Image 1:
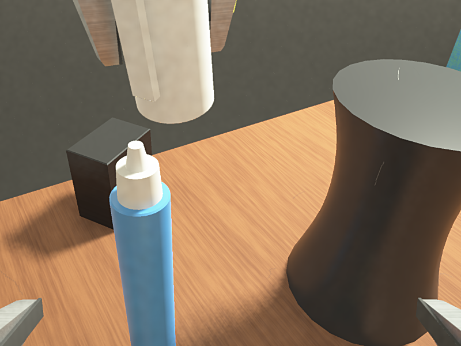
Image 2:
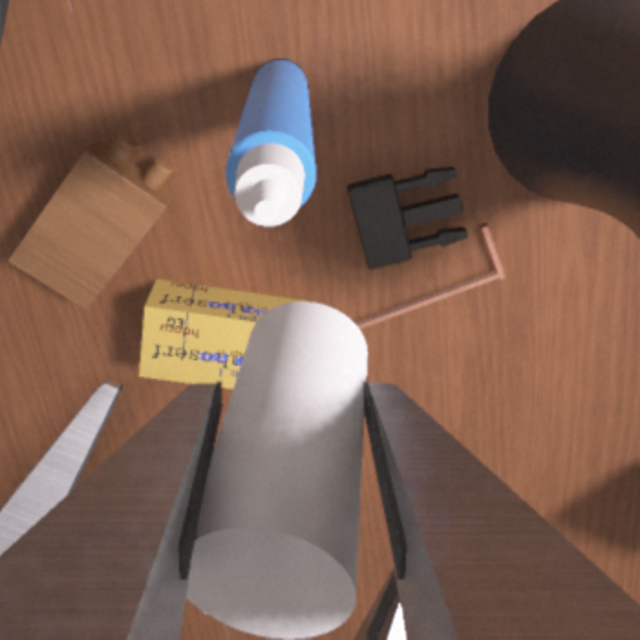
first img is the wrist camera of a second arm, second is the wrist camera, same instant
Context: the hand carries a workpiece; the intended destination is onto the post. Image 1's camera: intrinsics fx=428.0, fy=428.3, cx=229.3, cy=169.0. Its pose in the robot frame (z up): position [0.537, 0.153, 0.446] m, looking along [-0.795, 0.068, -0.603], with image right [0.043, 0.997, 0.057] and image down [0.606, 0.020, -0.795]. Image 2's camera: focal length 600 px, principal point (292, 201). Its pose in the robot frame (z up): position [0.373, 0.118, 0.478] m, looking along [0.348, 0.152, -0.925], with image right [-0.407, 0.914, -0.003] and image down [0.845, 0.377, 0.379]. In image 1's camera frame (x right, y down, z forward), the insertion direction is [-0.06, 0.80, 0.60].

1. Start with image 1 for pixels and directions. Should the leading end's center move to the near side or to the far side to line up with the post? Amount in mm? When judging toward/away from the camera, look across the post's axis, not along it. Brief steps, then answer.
Image 1: leading end at (175, 100), post at (135, 144)
Image 2: leading end at (307, 349), post at (266, 211)
Let g be the gap along the axis, d the offset away from image 1's camera, and s the offset to the right in image 1
s ≈ 12.5 mm
In image 1 it looks 11.4 mm out along the axis: 0.83 g + 0.56 d - 0.03 s = 11.4
In image 2 it looks 23.6 mm out along the axis: 0.4 g - 0.9 d + 0.16 s = 23.6
Solving: g = 23.4 mm, d = -13.6 mm
Answer: Far side, 13.6 mm
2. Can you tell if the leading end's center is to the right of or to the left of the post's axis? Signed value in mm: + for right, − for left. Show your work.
Leading end at (175, 100), post at (135, 144)
Gap along the axis ≈ 23.3 mm
Pushed straight on, it lands at (177, 167)
Its miss has a component of 40.0 px right
Scale that way ≈ 3.2 px/mm
Offset = 40.0 / 3.2 = 12.5 mm
Answer: 12.5
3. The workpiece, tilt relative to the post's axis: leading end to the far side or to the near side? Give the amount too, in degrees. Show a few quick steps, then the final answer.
If it were straight, the workpiece would be seen about 62° from end-on
It's seen about 55° from end-on
Its rear end leans 62 - 55 = 7° to the near side, so its leading end points to the far side
Answer: Far side, 7 degrees
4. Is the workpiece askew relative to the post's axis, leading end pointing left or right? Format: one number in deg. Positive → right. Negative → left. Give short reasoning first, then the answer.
Leading end at (175, 100)
20 mm back along its center line: (165, 32)
If it were straight, that would be at (174, 27)
The difference has a component of 8.9 px left
At about 4.13 px/mm, that's 8.9 / 4.13 = 2.2 mm
Its rear end leans asin(2.2 / 20) = 6° that way, so its leading end points right
Answer: 6
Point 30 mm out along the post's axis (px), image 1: (127, 57)
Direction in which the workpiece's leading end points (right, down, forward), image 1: [0.03, 0.71, 0.71]
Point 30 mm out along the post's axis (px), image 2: (258, 286)
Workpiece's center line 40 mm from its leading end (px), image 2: (268, 572)
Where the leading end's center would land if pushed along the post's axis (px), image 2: (305, 283)
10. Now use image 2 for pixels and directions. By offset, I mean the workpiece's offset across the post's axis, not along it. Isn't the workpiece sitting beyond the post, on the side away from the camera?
Yes
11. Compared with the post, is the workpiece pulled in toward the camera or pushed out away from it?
Pushed out
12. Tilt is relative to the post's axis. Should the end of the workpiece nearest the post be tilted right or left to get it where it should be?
left
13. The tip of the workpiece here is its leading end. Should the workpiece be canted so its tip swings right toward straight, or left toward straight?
Left
